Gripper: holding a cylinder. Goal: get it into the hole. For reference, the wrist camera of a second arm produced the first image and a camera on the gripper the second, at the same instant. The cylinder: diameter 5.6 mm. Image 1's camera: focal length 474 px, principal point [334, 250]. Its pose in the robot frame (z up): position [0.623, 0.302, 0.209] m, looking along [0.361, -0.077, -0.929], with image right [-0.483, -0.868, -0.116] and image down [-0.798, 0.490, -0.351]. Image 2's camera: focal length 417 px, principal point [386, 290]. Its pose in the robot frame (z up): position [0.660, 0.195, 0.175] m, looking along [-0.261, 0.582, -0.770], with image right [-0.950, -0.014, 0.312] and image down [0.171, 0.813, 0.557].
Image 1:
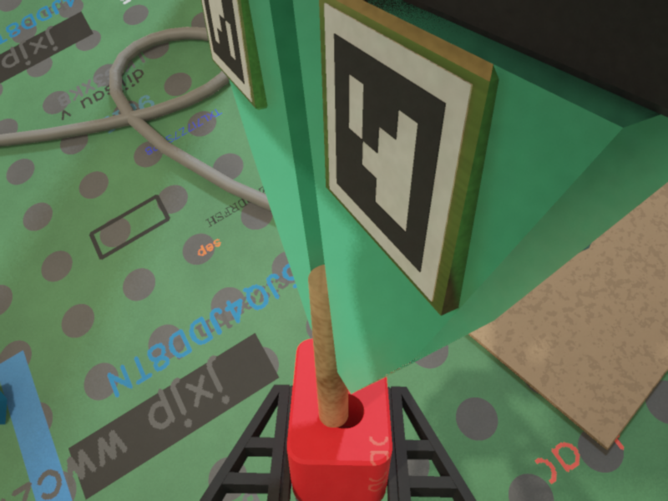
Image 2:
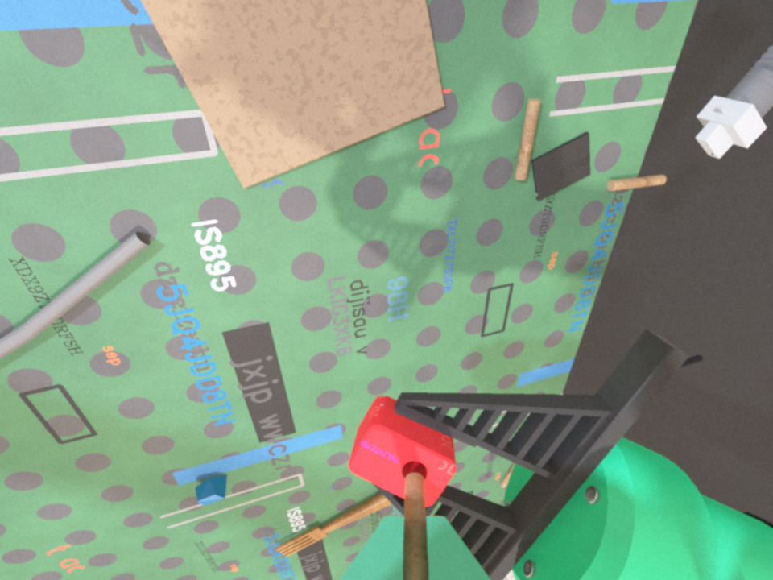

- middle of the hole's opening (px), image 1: [344, 410]
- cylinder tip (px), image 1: [333, 413]
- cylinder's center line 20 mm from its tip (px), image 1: [331, 351]
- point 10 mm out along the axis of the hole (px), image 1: [345, 379]
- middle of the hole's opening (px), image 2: [414, 472]
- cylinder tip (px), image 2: [414, 480]
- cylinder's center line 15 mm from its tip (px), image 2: [415, 524]
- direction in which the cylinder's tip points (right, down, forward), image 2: [0.05, -0.32, 0.95]
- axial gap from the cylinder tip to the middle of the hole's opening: 0.7 mm
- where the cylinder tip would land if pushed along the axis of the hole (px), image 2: [414, 478]
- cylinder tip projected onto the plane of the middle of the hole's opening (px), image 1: [333, 415]

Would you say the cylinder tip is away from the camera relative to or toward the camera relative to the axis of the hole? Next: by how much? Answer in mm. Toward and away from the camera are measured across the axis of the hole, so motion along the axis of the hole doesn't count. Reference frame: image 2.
2.4 mm away

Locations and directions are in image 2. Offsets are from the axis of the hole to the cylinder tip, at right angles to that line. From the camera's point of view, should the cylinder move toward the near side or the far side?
Toward the near side.

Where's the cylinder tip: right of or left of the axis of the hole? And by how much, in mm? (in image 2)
0.1 mm right

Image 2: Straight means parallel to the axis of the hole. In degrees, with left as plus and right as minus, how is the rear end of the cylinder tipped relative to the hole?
-2.3°

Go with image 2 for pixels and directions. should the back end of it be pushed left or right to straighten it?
left

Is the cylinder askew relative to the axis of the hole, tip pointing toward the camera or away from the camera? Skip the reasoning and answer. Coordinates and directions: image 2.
toward

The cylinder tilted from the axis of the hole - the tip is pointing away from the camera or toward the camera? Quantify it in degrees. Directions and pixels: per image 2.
2.1 degrees toward
